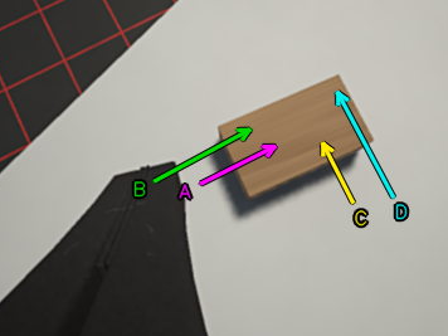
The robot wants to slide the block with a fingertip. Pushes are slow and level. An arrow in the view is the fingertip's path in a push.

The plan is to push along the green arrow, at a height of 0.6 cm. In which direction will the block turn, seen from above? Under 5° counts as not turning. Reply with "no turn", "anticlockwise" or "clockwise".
clockwise
